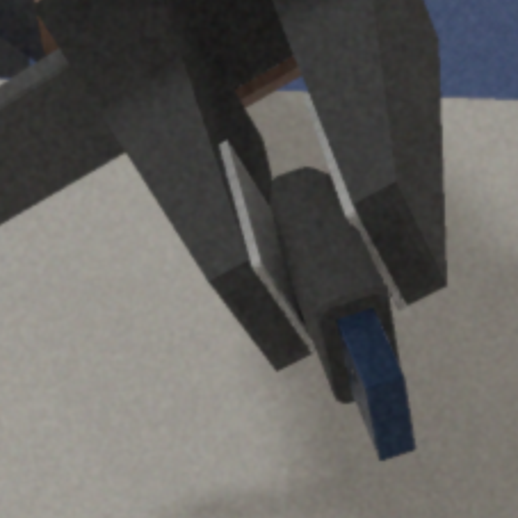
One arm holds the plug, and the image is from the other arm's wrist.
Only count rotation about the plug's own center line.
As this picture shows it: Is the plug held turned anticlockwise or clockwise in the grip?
Clockwise
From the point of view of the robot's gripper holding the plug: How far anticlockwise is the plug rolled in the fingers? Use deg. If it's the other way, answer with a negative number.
15
